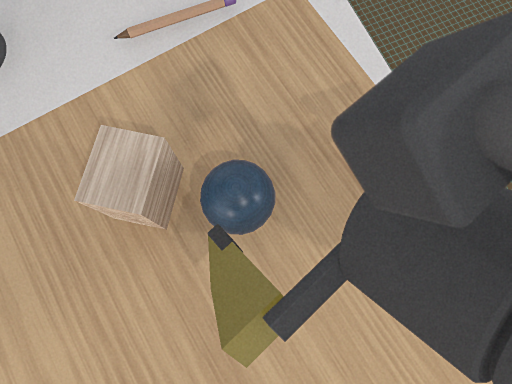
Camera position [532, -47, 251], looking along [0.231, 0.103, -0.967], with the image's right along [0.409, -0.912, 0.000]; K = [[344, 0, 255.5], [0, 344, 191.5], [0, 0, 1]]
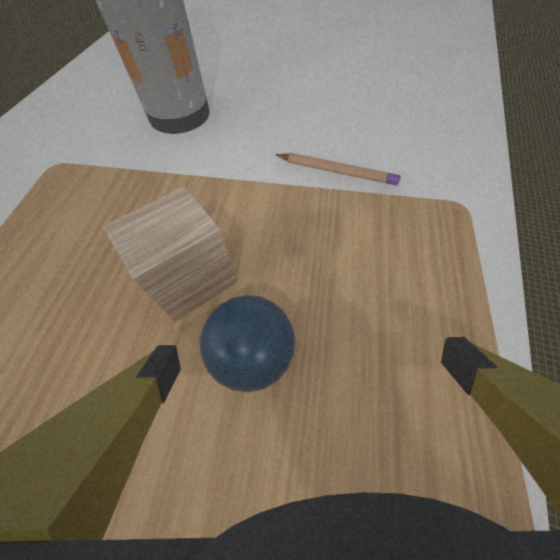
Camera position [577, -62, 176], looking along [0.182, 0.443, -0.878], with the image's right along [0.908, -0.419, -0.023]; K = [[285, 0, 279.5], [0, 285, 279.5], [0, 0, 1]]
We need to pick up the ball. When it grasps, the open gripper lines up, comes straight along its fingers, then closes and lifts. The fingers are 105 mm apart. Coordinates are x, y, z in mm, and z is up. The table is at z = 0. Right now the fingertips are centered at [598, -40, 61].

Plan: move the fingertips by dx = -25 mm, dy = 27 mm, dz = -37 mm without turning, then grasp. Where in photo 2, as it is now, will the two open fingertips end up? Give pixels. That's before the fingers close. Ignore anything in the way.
[145, 348] and [339, 342]

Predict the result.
It's held firmly, and lifts cleanly.

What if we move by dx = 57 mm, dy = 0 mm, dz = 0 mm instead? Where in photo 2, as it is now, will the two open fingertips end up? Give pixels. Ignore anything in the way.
[306, 301] and [548, 294]

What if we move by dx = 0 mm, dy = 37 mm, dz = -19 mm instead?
[172, 300] and [376, 294]

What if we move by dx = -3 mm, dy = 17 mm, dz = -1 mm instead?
[161, 325] and [408, 318]

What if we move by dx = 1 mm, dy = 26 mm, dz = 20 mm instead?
[147, 281] and [424, 272]
